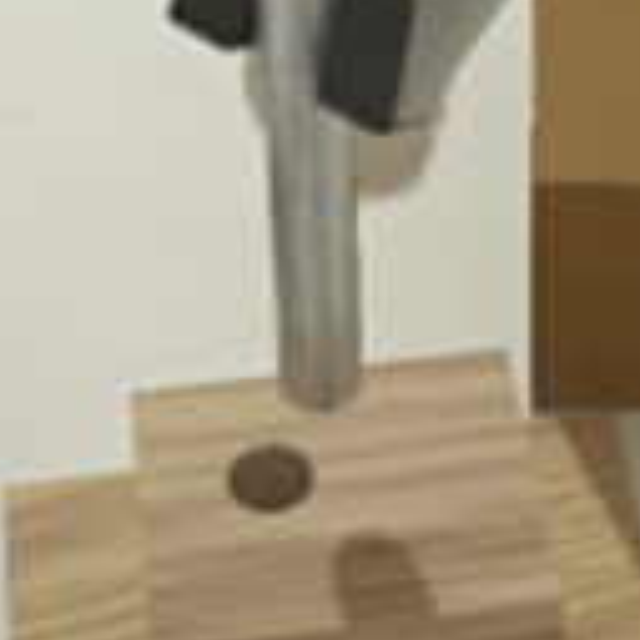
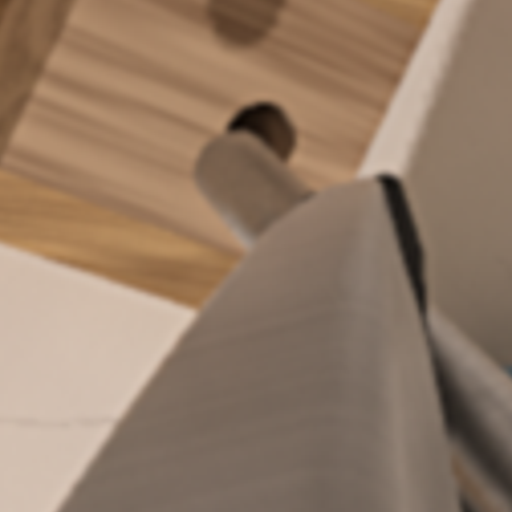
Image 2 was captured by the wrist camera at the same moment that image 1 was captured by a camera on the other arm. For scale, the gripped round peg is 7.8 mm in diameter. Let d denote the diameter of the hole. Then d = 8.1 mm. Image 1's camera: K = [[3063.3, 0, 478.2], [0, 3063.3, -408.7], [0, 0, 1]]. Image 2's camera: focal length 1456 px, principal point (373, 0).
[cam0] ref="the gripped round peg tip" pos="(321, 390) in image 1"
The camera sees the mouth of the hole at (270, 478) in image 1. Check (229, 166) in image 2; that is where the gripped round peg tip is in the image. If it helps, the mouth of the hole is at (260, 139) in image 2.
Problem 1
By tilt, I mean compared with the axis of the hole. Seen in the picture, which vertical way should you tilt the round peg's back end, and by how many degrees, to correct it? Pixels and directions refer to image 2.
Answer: Up, 1.5°
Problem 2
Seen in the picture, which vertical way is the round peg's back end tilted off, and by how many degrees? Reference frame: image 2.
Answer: Down, 1.5°
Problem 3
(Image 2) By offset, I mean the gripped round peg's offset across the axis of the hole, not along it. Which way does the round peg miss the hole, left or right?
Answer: left
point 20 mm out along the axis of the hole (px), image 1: (261, 320)
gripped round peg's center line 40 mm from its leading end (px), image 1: (304, 43)
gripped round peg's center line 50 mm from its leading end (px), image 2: (448, 400)
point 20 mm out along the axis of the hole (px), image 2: (330, 198)
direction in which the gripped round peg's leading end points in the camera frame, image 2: [-0.38, -0.21, 0.90]
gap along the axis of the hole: 7.7 mm
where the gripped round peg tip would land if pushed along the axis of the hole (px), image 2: (206, 144)
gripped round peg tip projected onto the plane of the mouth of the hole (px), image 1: (323, 449)
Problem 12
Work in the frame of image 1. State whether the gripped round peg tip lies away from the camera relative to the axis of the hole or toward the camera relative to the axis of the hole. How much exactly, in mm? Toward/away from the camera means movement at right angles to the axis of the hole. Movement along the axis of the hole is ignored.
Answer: away, 3.0 mm
